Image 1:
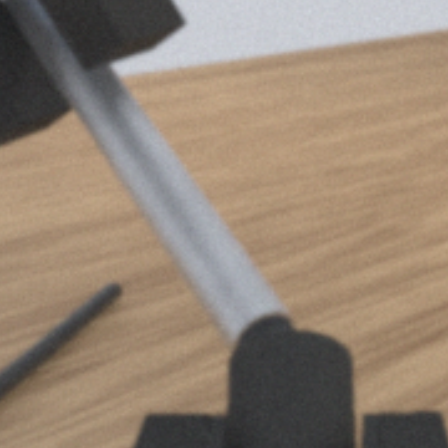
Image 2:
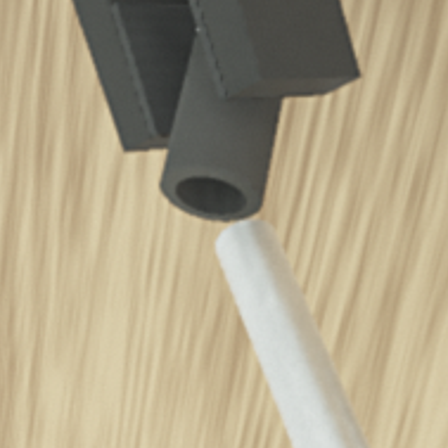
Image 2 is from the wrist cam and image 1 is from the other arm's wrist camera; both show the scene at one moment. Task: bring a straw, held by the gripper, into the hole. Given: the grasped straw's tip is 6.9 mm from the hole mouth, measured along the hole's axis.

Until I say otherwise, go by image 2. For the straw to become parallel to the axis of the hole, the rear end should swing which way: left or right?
left

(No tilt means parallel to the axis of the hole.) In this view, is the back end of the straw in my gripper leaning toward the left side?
No

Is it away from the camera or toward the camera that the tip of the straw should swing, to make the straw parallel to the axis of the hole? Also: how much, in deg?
17° toward

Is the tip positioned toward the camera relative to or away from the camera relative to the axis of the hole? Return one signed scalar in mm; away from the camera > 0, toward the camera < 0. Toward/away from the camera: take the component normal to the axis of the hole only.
0.0
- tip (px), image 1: (264, 339)
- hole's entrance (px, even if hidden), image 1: (290, 360)
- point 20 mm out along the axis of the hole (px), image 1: (289, 238)
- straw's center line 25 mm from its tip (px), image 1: (194, 236)
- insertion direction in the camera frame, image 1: [0.06, 0.75, -0.65]
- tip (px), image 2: (246, 241)
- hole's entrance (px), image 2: (211, 196)
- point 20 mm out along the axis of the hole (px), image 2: (186, 304)
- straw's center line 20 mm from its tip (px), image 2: (284, 334)
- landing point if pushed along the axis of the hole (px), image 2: (253, 205)
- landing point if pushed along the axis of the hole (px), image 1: (264, 383)

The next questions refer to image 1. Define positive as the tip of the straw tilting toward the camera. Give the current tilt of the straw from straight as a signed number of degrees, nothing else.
13

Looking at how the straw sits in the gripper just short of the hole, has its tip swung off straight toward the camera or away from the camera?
Its tip has swung 13° toward the camera.
